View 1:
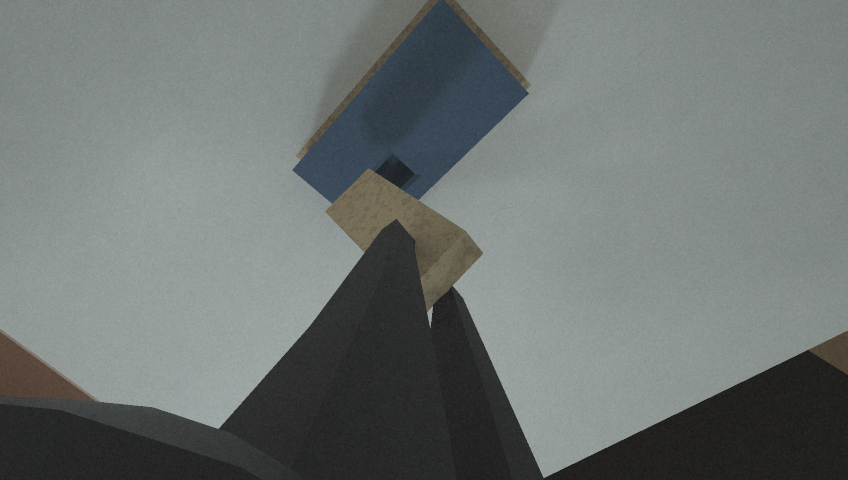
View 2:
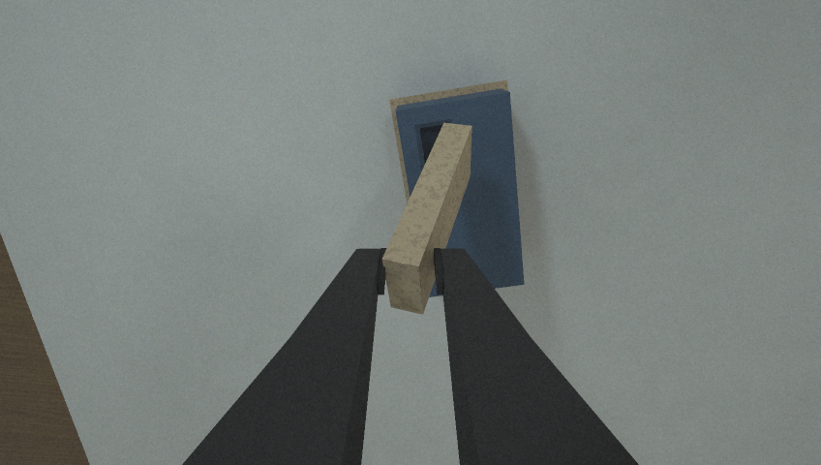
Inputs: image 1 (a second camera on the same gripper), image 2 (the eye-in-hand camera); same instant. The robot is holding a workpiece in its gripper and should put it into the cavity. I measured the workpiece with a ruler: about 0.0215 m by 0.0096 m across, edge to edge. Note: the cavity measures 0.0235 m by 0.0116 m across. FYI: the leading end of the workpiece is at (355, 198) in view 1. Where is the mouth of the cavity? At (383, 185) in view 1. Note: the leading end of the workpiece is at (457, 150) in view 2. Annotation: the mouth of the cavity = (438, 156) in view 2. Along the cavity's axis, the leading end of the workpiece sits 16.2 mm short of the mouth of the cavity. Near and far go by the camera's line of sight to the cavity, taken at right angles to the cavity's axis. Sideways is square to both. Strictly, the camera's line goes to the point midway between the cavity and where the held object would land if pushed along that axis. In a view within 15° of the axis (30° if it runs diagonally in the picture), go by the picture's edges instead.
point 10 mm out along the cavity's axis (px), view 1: (379, 195)
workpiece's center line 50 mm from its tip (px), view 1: (422, 254)
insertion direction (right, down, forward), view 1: [0.04, -0.45, 0.89]
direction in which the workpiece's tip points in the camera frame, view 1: [-0.48, -0.37, 0.79]
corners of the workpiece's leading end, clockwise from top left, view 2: (443, 122), (472, 125), (470, 175), (444, 172)
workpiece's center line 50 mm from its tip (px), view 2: (416, 255)
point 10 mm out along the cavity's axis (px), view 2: (440, 162)
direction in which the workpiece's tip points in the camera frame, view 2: [0.30, -0.71, 0.64]
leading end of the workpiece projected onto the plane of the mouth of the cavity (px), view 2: (453, 142)
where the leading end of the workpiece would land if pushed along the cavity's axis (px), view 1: (362, 183)
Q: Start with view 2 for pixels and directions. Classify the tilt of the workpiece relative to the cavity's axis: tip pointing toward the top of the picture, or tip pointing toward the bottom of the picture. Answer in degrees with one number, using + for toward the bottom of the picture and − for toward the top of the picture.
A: -25
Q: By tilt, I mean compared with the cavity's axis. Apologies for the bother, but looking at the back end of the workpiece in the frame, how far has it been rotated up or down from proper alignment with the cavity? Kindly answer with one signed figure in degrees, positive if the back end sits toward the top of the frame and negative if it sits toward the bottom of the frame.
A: -25°
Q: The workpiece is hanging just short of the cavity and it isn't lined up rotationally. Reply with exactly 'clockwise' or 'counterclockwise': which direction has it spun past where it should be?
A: clockwise
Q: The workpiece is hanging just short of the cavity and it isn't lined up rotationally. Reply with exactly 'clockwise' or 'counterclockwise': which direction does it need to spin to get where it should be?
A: counterclockwise
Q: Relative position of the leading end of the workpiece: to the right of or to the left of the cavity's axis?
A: right
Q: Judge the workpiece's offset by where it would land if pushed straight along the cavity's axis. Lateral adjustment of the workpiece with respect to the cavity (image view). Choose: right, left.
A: Left
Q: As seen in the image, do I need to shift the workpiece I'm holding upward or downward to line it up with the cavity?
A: downward
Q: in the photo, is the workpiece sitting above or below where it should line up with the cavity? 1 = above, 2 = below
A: 1
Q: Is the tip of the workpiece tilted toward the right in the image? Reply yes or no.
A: yes
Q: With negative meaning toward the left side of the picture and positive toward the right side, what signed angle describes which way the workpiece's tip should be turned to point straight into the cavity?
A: -17°
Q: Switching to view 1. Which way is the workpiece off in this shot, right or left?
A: It's off to the left.
